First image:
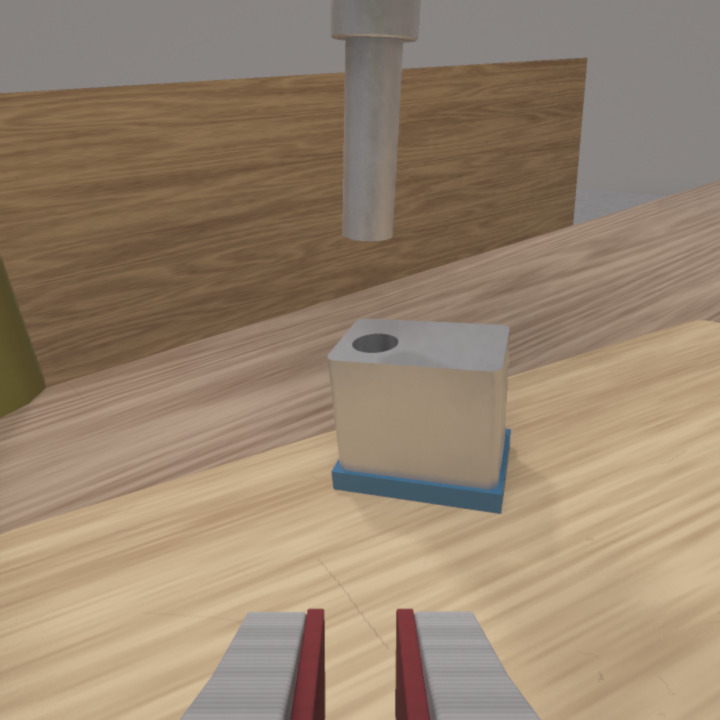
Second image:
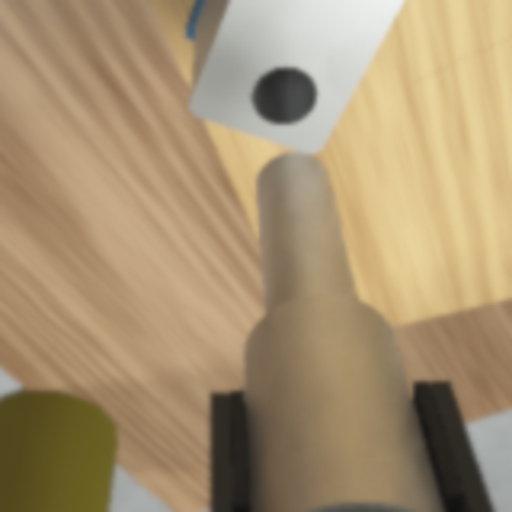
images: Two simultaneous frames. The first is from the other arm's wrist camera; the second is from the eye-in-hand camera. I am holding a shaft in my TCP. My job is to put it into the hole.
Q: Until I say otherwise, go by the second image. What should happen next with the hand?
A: Swing the shaft's back end 6 degrees further from the camera, pivoting on its tip. Then push it straight in.
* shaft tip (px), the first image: (367, 234)
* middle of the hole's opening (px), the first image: (375, 342)
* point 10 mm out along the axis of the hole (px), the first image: (373, 318)
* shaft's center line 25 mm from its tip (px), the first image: (370, 157)
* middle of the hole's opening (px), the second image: (284, 96)
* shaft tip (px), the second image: (292, 185)
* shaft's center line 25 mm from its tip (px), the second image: (302, 245)
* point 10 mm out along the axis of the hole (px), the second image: (286, 116)
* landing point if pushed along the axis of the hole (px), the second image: (284, 96)
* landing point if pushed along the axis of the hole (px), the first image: (375, 342)
